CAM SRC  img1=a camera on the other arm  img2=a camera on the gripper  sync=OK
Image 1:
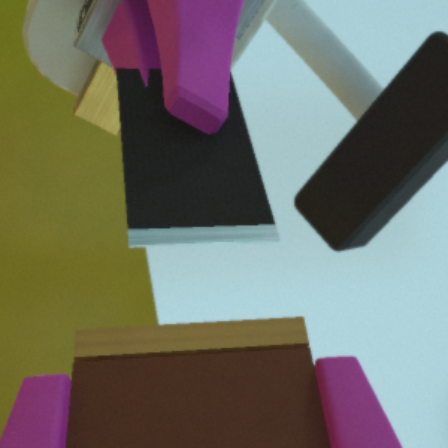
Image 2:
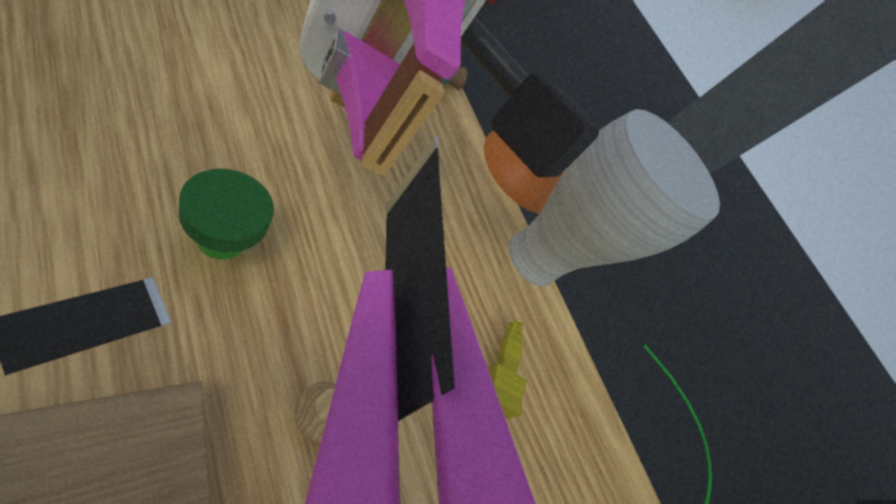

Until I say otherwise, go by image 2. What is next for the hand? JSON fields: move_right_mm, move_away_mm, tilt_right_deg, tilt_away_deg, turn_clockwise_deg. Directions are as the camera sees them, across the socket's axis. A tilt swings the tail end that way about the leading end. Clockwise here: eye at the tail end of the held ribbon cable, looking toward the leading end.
{"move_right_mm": -1.9, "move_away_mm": 2.6, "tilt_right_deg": 2, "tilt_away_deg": -3, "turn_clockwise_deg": 3}
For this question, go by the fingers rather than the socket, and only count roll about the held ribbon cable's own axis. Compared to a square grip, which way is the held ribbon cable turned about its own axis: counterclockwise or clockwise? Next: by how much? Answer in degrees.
30° clockwise
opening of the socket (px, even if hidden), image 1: [192, 339]
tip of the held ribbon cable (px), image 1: [206, 243]
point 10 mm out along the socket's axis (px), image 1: [189, 290]
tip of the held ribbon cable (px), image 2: [410, 172]
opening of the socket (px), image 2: [400, 132]
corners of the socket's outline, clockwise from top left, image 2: [423, 93], [429, 97], [380, 166], [375, 163]
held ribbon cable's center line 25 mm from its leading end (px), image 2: [411, 253]
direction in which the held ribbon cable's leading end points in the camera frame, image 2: [-0.06, -0.81, 0.59]
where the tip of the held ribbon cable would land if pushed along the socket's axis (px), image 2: [407, 124]
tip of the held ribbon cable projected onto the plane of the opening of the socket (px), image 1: [214, 337]
